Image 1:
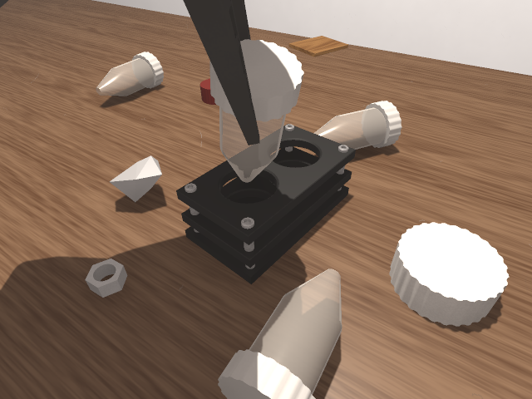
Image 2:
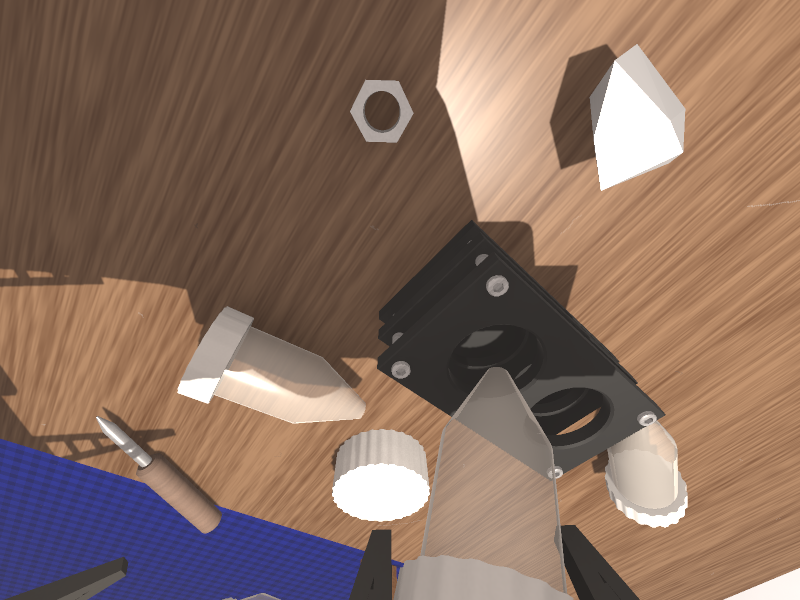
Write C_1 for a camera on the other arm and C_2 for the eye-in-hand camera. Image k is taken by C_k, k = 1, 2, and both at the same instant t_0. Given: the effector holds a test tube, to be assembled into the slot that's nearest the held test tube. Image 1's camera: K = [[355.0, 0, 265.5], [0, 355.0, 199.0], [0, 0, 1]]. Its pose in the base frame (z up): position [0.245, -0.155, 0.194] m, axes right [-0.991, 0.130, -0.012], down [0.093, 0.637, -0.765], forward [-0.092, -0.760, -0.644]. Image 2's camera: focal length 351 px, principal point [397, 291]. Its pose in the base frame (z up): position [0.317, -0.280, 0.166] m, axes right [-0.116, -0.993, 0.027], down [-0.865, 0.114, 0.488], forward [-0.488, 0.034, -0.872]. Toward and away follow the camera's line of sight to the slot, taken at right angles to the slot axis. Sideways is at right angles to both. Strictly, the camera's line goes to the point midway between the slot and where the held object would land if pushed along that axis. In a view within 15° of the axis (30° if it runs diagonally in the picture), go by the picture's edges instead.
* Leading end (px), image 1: [246, 177]
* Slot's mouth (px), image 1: [248, 183]
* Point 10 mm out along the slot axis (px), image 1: [247, 168]
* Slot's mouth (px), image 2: [496, 365]
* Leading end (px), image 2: [497, 374]
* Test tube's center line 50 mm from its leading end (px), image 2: [490, 560]
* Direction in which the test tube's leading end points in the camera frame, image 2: [0.25, -0.57, 0.78]
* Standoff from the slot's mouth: 5.1 mm
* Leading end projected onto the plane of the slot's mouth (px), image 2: [493, 363]
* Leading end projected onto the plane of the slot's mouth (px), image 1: [246, 184]
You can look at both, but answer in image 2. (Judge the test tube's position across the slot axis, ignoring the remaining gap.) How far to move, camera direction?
1.1 mm away from the camera.
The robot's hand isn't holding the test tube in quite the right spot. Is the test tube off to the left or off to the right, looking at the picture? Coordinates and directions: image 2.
It's off to the left.
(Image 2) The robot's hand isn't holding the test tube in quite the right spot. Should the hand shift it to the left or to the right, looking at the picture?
It should shift it to the right.
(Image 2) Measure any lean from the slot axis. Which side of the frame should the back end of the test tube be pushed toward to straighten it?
Right
